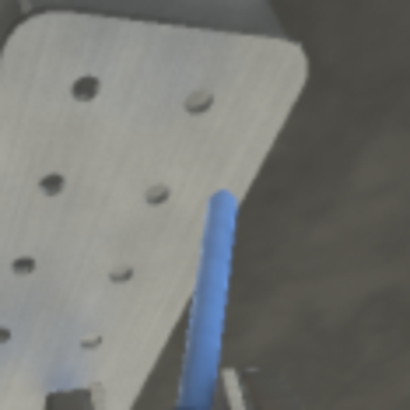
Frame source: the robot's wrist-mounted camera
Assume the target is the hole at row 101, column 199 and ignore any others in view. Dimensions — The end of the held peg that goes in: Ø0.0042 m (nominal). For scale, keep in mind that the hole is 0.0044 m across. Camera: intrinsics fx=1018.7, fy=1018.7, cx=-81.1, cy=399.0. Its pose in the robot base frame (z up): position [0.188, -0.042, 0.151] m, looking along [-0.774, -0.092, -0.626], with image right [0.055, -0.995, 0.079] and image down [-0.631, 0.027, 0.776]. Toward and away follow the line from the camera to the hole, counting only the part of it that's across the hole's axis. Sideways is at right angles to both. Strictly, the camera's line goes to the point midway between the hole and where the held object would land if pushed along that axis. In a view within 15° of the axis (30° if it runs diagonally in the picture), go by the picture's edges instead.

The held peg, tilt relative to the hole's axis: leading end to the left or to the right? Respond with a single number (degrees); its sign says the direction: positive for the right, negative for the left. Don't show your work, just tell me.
16
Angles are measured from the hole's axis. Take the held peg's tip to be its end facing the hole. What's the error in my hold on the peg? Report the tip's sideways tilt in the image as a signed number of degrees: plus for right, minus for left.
16°
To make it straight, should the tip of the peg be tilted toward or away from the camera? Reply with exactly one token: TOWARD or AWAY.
TOWARD
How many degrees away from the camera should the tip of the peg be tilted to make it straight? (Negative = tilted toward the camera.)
-14°
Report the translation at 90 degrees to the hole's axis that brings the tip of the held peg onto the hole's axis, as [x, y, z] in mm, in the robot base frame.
[7.5, 2.6, 0.0]
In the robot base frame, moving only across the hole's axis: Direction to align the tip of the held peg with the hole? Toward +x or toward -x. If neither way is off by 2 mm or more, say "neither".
+x
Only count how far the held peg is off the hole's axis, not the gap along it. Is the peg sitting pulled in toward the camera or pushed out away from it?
Pushed out away from the camera, 7.7 mm.
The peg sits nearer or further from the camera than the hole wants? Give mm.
Further, 7.7 mm.
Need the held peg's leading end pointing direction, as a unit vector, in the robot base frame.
[-0.05, -0.35, -0.94]
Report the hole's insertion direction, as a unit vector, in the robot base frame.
[0.00, 0.00, -1.00]
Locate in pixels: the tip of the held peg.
(223, 193)
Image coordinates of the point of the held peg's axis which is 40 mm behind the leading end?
(198, 379)
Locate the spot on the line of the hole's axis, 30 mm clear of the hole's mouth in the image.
(256, 236)
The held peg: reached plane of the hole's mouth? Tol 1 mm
No
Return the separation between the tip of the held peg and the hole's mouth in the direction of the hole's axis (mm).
12.3 mm
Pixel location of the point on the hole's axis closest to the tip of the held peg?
(220, 152)
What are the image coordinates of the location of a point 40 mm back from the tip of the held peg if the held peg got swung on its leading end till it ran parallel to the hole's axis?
(309, 402)
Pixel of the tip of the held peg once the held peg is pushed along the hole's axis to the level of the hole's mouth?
(202, 142)
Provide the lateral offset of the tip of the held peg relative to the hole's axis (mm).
7.9 mm
